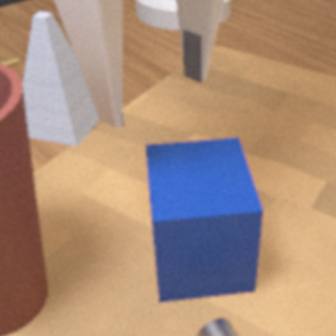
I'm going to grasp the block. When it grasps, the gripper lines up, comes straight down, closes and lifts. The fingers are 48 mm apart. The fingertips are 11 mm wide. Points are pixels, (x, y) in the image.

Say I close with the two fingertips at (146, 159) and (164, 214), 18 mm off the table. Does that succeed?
No
